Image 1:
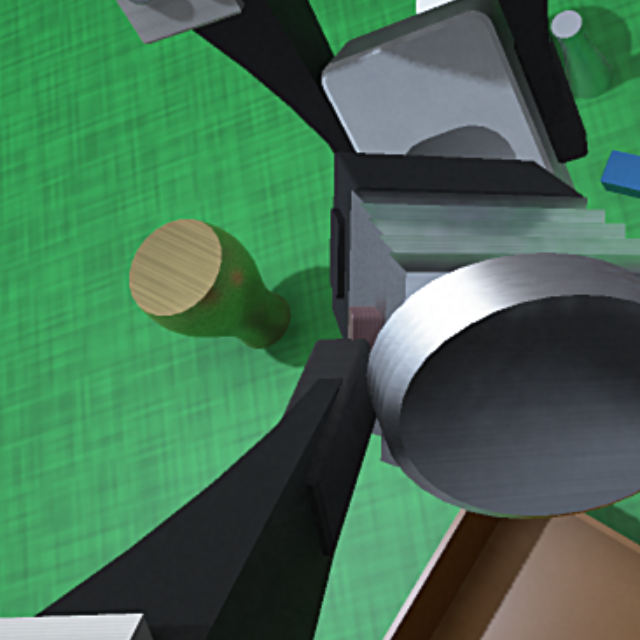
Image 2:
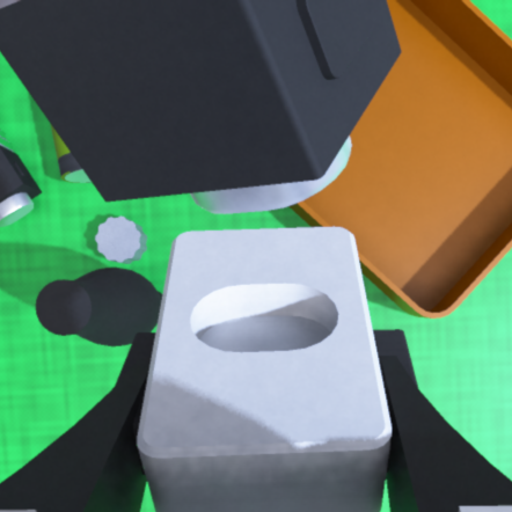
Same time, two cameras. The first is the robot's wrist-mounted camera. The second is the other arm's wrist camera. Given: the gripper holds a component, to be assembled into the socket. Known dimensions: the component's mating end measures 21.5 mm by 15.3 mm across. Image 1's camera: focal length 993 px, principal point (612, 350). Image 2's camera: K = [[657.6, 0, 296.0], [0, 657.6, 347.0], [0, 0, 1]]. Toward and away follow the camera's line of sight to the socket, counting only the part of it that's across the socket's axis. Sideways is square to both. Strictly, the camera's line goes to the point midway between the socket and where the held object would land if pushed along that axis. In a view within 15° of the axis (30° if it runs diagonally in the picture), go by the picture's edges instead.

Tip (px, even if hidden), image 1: (426, 224)
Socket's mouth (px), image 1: (458, 173)
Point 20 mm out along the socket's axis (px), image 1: (444, 219)
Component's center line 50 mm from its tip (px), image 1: (513, 338)
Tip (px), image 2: (272, 174)
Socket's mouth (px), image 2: (264, 315)
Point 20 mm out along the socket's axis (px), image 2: (257, 193)
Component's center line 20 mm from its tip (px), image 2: (192, 10)
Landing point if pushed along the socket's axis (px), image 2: (277, 321)
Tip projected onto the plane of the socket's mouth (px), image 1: (445, 170)
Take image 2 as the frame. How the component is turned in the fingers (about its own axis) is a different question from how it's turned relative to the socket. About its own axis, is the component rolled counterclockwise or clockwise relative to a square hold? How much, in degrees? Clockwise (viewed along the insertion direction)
Clockwise, 9 degrees
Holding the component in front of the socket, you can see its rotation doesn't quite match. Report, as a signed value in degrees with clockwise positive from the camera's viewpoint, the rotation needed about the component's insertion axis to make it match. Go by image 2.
-28 degrees
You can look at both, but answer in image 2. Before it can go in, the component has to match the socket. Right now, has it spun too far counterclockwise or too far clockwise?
clockwise
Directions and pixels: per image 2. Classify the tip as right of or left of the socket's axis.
Right
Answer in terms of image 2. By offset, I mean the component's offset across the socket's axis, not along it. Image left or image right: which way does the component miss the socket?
Image right
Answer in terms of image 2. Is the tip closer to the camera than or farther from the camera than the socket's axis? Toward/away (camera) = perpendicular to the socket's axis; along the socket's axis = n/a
Closer
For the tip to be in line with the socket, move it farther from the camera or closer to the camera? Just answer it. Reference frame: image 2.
Farther
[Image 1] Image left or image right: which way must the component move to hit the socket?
Image right
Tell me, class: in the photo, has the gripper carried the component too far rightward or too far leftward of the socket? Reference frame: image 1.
It has carried it too far leftward.
